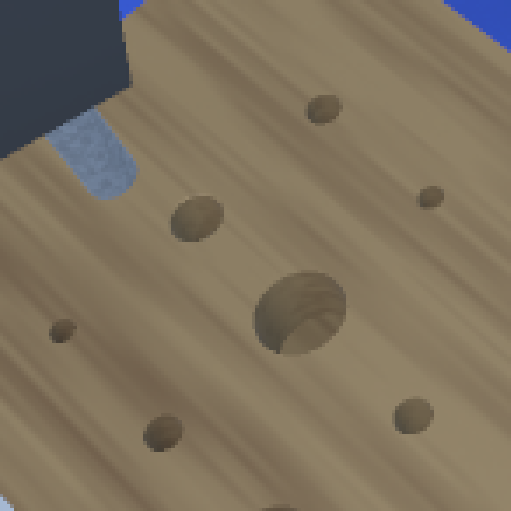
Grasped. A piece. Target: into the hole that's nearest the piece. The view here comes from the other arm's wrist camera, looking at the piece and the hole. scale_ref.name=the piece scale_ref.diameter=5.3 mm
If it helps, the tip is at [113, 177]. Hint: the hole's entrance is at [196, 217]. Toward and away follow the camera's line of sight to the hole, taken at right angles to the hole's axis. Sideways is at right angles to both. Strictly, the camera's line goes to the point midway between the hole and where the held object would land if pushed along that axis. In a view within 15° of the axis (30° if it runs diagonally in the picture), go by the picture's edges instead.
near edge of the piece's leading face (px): [124, 195]
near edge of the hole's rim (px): [207, 235]
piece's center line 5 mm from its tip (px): [92, 150]
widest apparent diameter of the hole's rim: 55 px
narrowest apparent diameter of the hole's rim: 42 px
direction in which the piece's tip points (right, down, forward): [0.24, 0.54, 0.81]
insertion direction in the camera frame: [0.19, 0.57, 0.80]
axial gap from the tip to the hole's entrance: 11.4 mm
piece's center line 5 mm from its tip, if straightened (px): [95, 148]
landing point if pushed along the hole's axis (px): [153, 240]

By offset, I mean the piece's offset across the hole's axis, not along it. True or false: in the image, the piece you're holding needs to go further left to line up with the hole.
False

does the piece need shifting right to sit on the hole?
yes

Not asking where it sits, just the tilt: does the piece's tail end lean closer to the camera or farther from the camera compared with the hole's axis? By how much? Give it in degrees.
0 degrees

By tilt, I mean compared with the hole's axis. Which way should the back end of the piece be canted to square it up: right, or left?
It should be canted right.

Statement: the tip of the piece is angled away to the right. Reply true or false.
true
